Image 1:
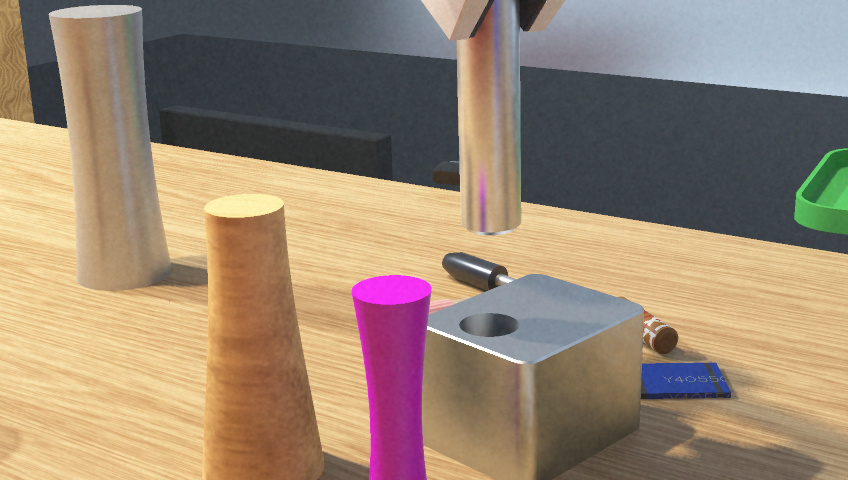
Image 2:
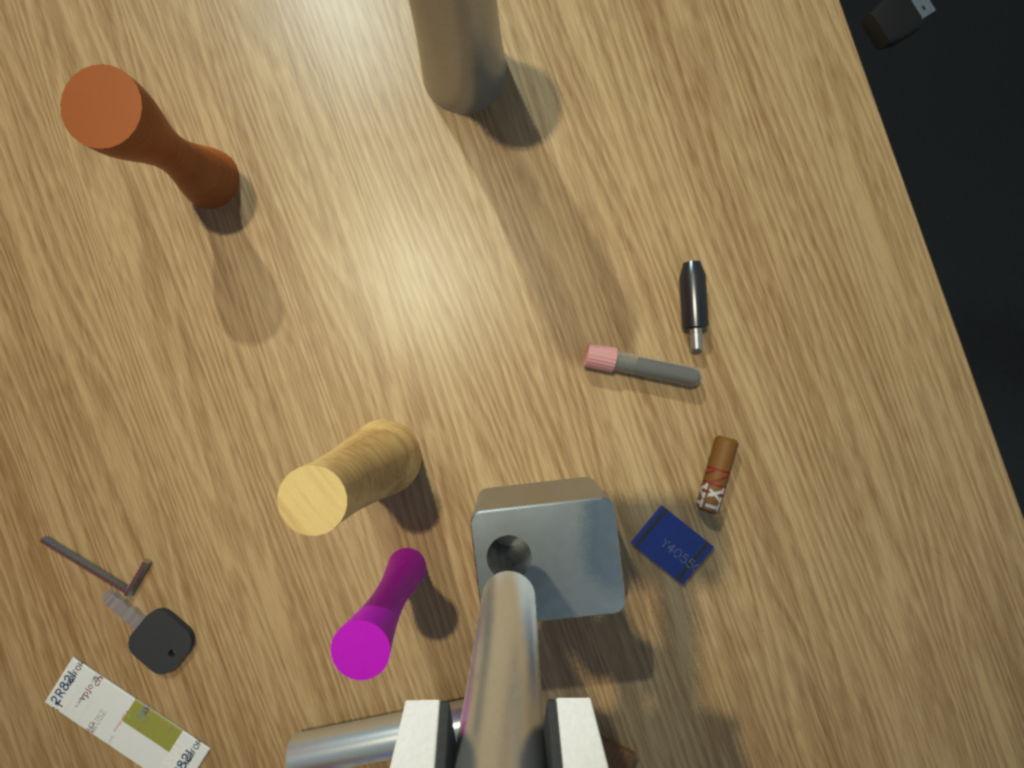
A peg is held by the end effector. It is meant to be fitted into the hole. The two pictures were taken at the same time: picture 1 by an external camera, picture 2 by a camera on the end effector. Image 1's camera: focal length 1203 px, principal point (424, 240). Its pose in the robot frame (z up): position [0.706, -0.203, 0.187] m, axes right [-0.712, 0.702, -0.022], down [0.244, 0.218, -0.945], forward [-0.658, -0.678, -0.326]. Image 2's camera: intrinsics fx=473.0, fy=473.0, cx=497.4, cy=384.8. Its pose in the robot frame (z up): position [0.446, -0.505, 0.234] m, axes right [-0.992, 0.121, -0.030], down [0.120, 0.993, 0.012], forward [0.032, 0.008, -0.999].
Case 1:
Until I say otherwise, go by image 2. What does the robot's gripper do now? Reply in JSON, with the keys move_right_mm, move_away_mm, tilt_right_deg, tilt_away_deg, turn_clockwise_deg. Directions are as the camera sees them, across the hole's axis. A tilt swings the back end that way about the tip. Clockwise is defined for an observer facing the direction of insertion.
{"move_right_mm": -0.1, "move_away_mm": -0.9, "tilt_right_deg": 1, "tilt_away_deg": 0, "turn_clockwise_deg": 0}
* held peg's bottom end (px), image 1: (491, 227)
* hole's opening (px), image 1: (489, 324)
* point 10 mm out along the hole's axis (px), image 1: (489, 294)
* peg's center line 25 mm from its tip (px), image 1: (489, 145)
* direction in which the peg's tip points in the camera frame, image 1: [0.03, 0.94, 0.34]
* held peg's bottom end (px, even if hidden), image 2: (508, 595)
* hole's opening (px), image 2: (509, 557)
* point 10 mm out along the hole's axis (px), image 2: (508, 567)
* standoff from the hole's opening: 31.7 mm
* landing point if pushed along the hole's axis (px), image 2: (509, 559)
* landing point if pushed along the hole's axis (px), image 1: (491, 325)
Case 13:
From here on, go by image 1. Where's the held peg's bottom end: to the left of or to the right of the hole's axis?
right
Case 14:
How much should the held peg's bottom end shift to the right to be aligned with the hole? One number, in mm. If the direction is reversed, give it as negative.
-0.7
